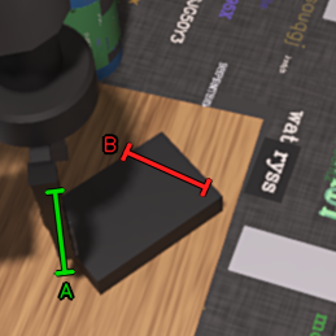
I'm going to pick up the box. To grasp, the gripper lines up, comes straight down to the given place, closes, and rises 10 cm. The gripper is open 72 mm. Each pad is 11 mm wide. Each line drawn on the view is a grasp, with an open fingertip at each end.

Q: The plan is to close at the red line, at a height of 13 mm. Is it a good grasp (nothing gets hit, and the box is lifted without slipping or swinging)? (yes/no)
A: no
